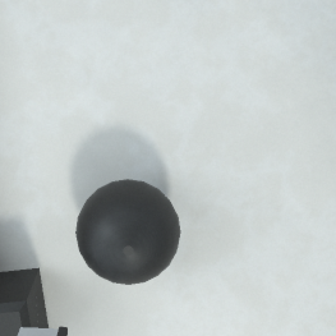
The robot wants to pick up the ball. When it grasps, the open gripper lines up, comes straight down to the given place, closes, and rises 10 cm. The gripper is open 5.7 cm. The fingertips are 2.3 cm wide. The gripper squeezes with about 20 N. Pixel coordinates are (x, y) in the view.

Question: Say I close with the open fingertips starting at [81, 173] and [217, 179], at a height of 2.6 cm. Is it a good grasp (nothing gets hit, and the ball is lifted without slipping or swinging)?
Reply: No.
